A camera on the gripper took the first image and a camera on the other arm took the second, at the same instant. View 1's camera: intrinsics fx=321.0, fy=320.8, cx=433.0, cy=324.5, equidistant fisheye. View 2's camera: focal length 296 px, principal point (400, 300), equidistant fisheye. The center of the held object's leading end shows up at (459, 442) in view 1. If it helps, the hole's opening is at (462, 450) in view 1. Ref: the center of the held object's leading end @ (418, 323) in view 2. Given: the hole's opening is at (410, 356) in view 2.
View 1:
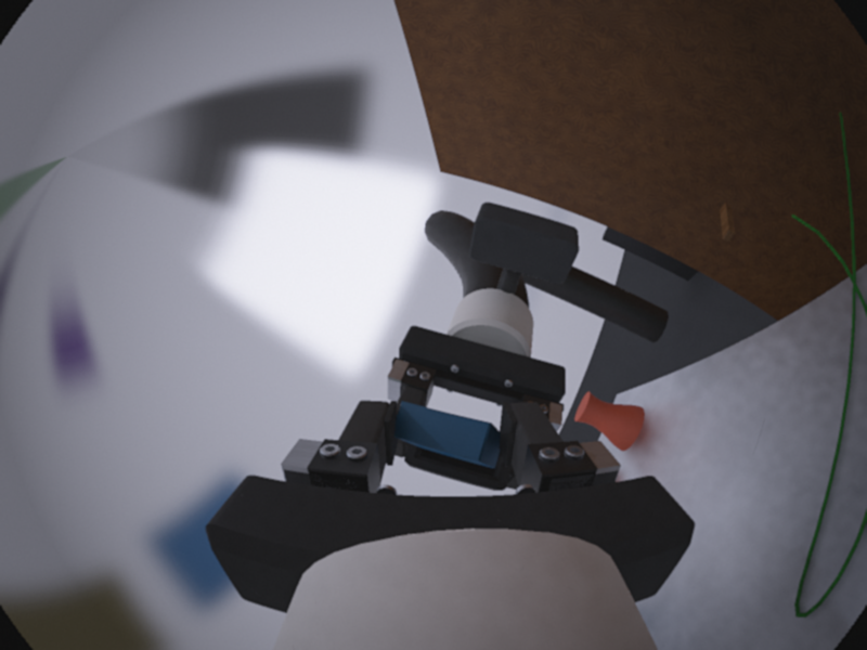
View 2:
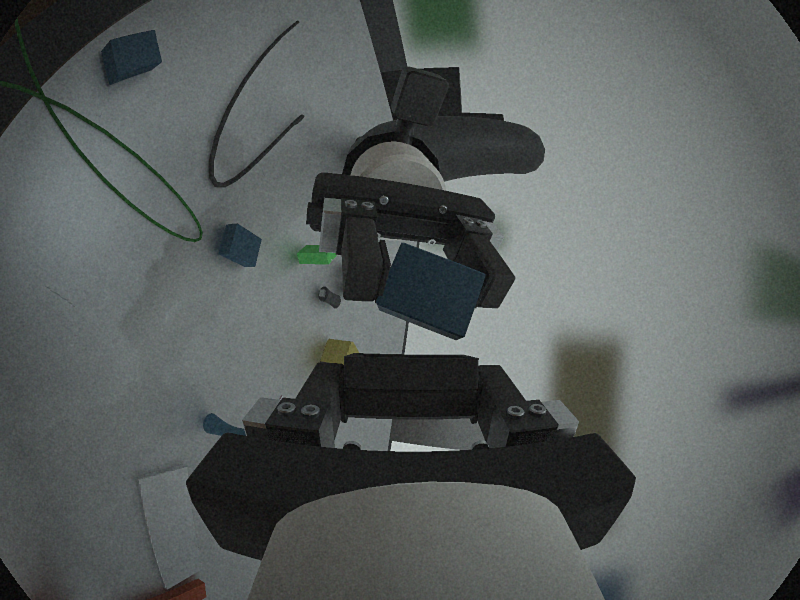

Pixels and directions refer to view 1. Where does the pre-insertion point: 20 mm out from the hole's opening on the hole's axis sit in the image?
(466, 445)
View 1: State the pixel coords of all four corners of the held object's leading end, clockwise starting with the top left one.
(428, 419), (502, 437), (493, 466), (420, 445)
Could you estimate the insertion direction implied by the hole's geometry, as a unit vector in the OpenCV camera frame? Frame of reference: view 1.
[0.00, 0.49, 0.87]
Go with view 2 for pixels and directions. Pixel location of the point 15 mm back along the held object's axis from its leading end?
(431, 291)
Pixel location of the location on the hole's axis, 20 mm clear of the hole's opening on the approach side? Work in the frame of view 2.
(411, 309)
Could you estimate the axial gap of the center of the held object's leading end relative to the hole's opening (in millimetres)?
14 mm
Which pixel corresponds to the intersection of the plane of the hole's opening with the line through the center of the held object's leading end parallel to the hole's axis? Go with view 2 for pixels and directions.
(417, 356)
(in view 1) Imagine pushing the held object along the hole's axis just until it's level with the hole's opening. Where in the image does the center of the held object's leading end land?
(457, 446)
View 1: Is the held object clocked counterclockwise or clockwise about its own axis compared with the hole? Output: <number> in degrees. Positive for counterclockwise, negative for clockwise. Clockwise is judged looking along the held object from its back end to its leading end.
-1
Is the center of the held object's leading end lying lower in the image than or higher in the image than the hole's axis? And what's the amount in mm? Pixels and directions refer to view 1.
higher, 2 mm
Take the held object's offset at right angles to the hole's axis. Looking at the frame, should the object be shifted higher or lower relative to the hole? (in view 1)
Lower
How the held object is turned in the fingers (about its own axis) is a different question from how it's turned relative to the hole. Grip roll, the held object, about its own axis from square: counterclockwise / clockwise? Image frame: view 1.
clockwise
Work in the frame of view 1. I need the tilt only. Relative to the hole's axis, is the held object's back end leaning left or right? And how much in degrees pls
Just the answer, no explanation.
left, 21 degrees
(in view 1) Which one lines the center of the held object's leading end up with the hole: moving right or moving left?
right
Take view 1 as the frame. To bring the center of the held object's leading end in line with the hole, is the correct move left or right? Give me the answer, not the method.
right
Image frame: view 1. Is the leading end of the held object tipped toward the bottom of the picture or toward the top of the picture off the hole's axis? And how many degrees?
down, 2 degrees
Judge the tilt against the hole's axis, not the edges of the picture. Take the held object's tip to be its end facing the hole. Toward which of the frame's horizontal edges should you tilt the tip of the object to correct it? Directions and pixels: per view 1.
Toward the top edge
